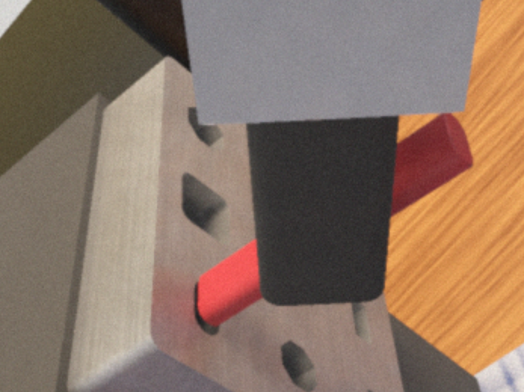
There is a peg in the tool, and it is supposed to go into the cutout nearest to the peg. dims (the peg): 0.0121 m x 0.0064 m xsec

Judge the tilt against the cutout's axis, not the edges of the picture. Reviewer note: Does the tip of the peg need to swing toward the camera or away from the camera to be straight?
The tip needs to swing 3° toward the camera.
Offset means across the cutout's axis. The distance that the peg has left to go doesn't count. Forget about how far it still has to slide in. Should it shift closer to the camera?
Yes
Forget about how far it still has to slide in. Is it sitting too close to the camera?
No
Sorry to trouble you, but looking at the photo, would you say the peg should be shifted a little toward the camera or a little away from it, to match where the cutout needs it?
toward
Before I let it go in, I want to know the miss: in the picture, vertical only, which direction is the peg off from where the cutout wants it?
Up
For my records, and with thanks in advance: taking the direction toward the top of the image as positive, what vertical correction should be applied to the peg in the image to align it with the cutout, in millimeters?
-0.9 mm
